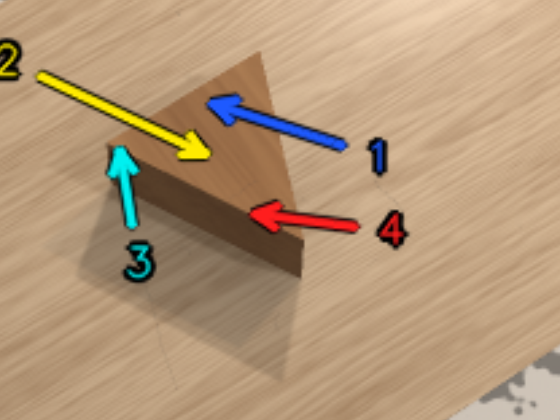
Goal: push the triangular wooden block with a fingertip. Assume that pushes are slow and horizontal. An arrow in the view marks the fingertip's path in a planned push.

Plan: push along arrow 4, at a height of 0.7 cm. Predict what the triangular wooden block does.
It slides, and turns clockwise by about 30° (seen from above).
